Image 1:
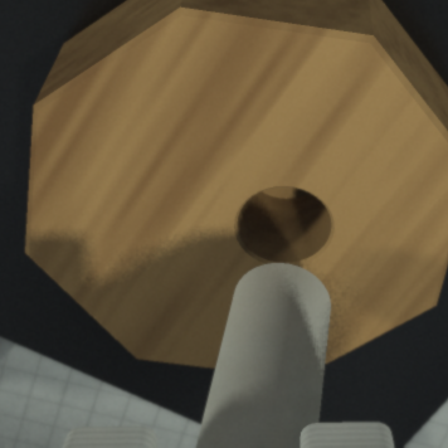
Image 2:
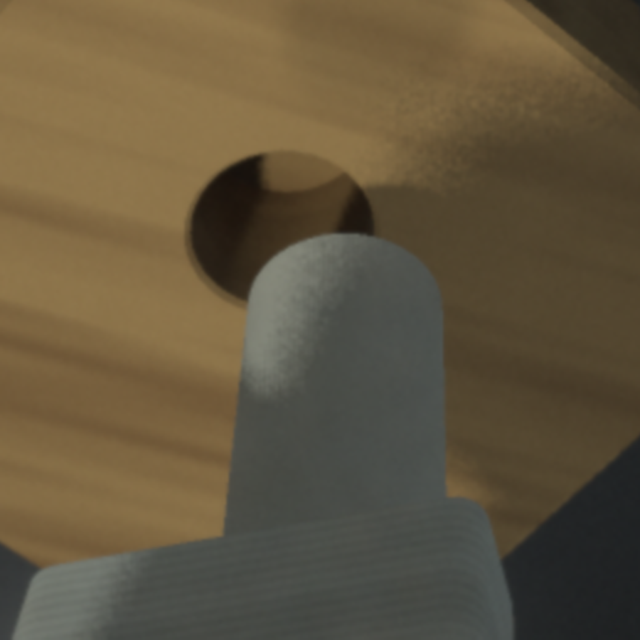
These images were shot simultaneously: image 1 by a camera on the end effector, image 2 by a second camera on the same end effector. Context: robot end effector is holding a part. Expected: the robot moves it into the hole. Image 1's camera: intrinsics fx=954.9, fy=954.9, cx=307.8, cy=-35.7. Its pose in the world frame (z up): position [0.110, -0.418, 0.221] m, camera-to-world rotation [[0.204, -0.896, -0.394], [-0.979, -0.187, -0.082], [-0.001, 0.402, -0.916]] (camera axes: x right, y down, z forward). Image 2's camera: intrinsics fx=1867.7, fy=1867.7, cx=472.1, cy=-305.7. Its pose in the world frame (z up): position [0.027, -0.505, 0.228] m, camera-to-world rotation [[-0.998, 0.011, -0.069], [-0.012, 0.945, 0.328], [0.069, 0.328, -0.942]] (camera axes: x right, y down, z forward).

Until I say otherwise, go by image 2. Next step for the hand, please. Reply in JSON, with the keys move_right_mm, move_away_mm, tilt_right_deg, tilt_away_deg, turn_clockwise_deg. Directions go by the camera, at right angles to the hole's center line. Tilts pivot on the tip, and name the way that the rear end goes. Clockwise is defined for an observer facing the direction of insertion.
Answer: {"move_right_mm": -4.1, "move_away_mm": 0.9, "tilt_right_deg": 2, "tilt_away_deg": -6, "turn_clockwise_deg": 0}
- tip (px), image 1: (282, 303)
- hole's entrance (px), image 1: (284, 227)
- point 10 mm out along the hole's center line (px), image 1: (282, 282)
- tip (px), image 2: (345, 309)
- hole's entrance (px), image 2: (282, 233)
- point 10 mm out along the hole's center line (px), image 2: (277, 333)
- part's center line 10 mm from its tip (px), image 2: (339, 438)
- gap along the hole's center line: 9.0 mm
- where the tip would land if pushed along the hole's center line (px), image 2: (344, 222)
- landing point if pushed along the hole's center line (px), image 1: (283, 253)
